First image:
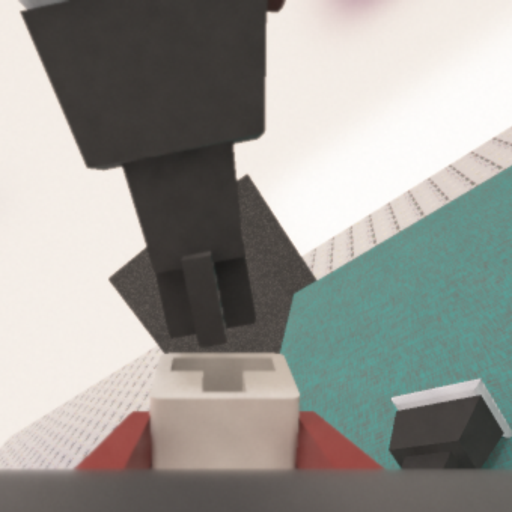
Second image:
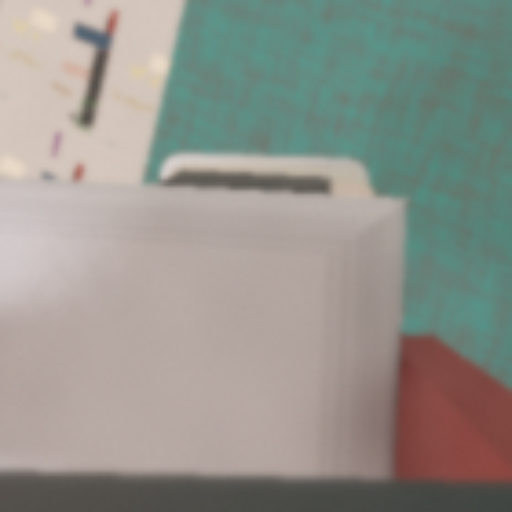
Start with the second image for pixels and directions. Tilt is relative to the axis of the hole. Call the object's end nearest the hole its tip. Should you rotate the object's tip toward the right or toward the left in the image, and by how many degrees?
Toward the left, 11°
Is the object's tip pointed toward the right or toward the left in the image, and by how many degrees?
Toward the right, 11°
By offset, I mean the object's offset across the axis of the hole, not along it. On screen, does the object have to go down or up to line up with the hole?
Down
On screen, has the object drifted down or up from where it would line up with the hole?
Up
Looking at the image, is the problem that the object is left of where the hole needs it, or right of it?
It's left of it.
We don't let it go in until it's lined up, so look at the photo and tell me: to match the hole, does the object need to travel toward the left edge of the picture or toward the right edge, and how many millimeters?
Toward the right edge, 3 mm
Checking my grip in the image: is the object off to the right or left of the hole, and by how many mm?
Left, 3 mm
